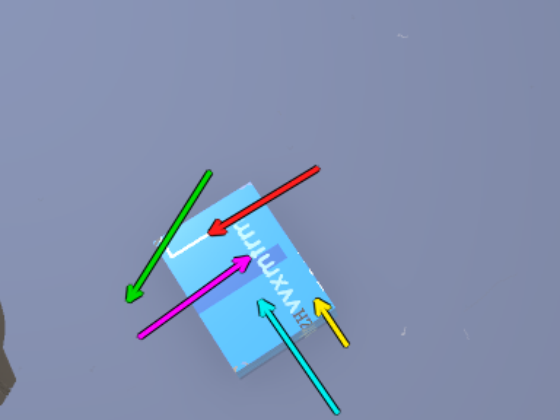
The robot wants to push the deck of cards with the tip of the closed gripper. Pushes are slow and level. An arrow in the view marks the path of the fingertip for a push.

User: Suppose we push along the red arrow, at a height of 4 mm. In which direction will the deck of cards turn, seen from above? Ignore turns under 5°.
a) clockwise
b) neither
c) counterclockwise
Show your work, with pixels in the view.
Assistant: The push goes from (316, 168) to (211, 232).
In the view, it goes mostly left.
The center of mass is at (245, 279).
The push's line passes above the center of mass.
Pushing left, above the center of mass, turns it counterclockwise.
Answer: c
